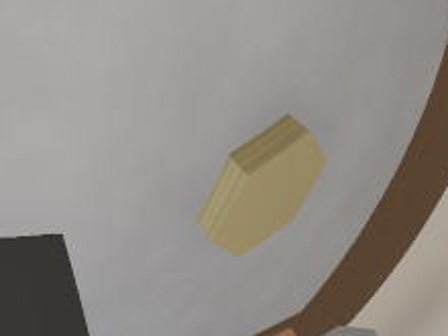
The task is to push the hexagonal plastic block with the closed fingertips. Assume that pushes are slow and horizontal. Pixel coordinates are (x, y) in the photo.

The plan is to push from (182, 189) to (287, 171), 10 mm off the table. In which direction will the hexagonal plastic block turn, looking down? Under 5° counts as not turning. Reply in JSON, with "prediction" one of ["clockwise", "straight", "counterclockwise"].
{"prediction": "clockwise"}

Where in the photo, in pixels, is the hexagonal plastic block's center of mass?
(265, 190)

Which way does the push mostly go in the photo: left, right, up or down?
right
